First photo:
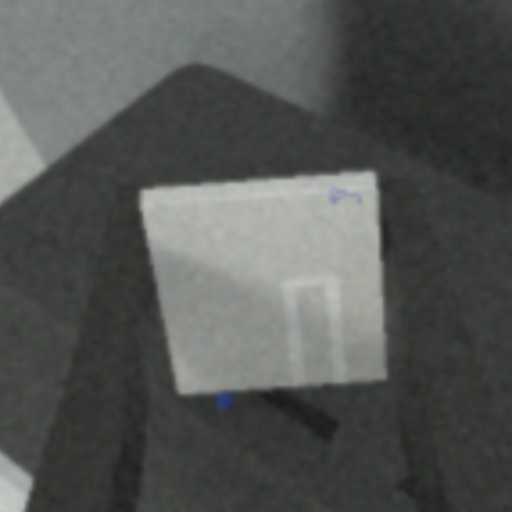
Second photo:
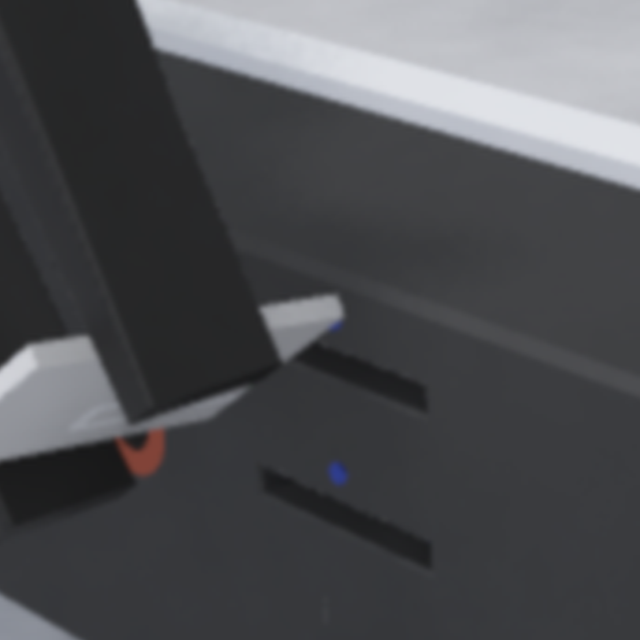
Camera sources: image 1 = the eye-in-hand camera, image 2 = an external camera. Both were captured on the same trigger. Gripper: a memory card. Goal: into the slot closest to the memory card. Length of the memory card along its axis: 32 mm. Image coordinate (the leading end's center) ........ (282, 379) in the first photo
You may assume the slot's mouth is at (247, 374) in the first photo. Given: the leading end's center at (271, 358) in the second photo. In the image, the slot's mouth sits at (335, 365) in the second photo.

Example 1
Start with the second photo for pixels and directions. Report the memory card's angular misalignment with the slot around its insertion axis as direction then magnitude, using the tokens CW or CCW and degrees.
CCW 38
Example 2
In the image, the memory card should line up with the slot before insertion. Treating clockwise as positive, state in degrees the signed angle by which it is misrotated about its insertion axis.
-38°
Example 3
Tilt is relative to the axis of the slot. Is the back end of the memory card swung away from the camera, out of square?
No
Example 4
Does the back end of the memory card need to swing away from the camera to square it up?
Yes
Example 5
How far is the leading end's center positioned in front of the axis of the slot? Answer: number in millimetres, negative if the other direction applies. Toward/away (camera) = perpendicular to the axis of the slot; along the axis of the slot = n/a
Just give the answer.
-4.6
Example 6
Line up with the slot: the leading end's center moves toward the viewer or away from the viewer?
Toward
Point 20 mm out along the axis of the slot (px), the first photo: (244, 249)
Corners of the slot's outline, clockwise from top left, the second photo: (251, 318), (424, 386), (425, 416), (253, 346)
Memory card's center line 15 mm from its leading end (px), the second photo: (135, 383)
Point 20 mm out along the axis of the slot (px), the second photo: (154, 426)
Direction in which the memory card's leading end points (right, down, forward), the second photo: [0.73, -0.08, 0.68]
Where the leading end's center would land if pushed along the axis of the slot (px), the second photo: (299, 349)
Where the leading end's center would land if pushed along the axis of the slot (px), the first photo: (282, 398)
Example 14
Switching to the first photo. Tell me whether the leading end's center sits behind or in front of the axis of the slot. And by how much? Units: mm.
3.3 mm in front
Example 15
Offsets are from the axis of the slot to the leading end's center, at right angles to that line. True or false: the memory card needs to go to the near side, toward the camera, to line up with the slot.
False
